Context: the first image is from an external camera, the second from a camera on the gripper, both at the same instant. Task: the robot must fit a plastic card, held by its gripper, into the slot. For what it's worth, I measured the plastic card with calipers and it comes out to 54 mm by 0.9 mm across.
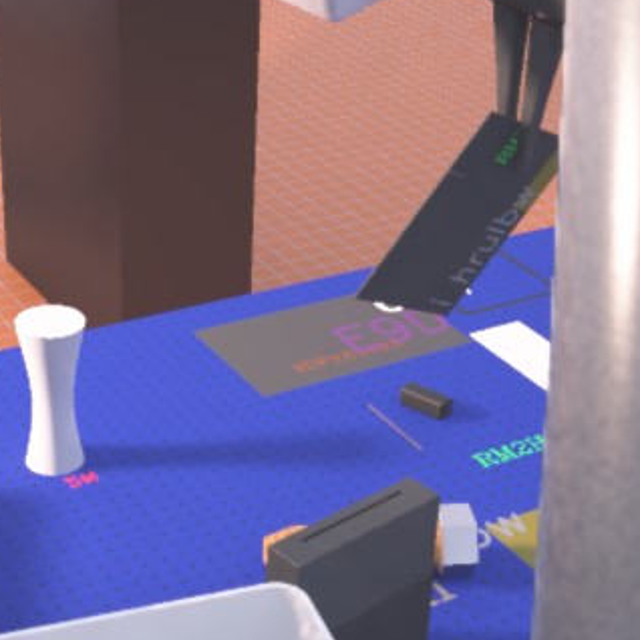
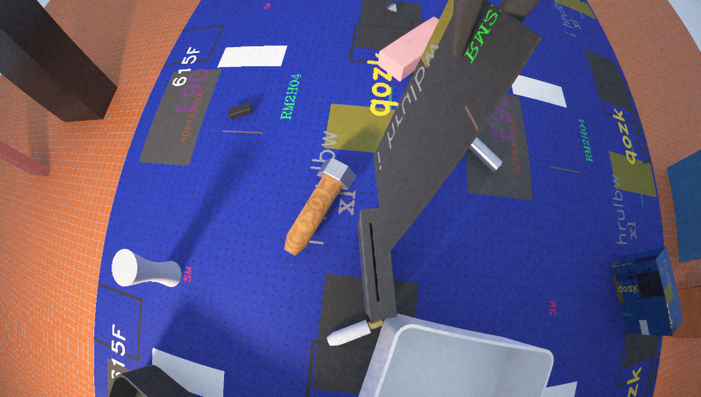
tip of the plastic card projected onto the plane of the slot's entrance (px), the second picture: (368, 233)
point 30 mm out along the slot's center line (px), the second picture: (378, 257)
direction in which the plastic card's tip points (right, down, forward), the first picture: [-0.56, 0.73, 0.40]
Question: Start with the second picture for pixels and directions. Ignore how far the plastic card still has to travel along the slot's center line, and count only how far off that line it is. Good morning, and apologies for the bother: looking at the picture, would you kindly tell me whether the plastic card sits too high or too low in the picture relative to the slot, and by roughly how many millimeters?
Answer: Too high, by 20 mm
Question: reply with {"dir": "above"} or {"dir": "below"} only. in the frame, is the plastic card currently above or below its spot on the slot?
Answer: {"dir": "above"}
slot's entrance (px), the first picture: (353, 515)
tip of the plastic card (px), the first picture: (401, 307)
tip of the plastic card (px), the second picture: (378, 199)
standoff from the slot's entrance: 86 mm
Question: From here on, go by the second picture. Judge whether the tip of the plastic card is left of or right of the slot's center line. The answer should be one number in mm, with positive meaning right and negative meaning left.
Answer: -4
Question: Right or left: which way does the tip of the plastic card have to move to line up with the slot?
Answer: right
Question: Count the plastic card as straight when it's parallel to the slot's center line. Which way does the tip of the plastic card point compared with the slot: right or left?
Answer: Left
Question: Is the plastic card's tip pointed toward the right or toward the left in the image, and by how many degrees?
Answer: Toward the left, 18°
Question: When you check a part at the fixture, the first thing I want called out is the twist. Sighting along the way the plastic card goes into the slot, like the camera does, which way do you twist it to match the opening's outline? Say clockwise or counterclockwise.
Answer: counterclockwise
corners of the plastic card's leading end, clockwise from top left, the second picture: (373, 157), (375, 158), (385, 253), (383, 252)
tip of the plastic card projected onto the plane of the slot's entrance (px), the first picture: (385, 495)
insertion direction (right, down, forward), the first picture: [-0.07, 0.86, 0.50]
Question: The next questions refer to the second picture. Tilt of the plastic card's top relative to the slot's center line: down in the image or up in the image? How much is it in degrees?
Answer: up, 23 degrees
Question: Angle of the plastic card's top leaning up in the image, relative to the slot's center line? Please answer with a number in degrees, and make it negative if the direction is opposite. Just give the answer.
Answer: 23
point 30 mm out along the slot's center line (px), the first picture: (358, 451)
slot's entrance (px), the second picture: (374, 261)
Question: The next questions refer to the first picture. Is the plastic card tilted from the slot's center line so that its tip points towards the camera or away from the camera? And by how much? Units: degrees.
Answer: towards, 2 degrees
